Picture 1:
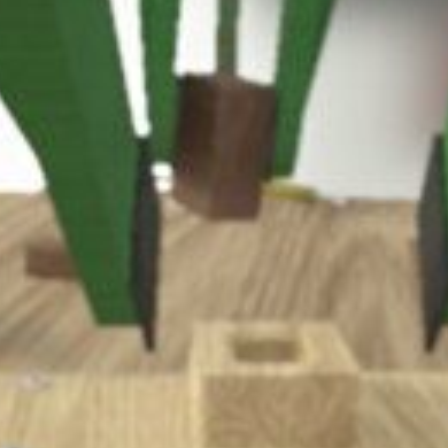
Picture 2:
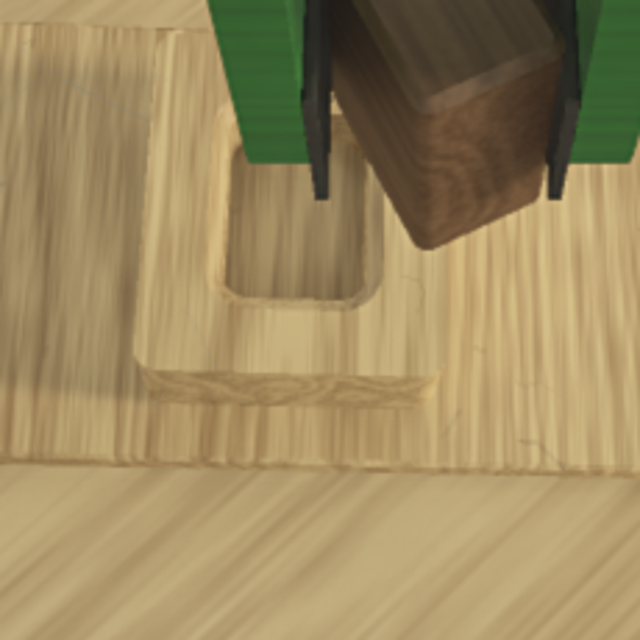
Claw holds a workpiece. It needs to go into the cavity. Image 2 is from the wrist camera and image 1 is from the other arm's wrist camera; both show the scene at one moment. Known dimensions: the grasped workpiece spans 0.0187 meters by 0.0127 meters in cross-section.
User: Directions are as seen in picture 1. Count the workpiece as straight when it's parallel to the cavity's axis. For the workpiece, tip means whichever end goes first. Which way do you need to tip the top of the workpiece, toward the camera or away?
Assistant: away
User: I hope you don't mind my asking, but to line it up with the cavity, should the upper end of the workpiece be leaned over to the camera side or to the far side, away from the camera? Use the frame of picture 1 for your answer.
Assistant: Far side
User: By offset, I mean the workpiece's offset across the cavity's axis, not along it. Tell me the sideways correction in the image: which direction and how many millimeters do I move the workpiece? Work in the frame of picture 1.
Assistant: Right, 12.8 mm
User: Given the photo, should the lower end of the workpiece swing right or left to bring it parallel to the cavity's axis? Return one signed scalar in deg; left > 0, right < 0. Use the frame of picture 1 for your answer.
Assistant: -5
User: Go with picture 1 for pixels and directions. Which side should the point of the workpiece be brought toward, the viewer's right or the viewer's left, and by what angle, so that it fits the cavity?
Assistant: The viewer's right, 5°
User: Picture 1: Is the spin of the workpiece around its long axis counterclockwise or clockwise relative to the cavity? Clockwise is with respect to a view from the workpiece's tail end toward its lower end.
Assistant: Counterclockwise
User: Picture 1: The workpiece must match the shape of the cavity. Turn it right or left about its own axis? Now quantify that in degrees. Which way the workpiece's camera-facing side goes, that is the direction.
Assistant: Left, 27°
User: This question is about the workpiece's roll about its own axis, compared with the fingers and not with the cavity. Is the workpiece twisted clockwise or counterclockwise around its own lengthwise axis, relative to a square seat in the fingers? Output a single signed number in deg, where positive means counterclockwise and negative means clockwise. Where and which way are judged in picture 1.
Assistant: 27
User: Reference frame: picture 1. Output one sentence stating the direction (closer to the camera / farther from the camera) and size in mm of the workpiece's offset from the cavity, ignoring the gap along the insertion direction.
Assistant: The workpiece is 3.6 mm farther from the camera.
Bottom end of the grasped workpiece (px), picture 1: (213, 211)
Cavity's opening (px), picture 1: (271, 346)
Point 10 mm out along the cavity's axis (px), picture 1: (272, 300)
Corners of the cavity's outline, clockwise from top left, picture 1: (231, 331), (301, 331), (314, 361), (238, 361)
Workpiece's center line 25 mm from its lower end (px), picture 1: (225, 91)
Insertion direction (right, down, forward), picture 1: [-0.03, 0.97, 0.26]
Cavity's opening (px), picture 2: (296, 198)
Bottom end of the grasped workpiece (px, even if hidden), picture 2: (435, 145)
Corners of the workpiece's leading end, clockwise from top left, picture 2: (342, 96), (446, 51), (531, 196), (424, 246)
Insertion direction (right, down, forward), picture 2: [-0.08, 0.38, 0.92]
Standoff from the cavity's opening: 27.9 mm
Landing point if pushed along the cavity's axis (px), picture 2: (411, 242)
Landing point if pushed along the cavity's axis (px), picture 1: (211, 339)
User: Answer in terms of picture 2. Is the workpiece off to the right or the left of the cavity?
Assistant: It's off to the right.
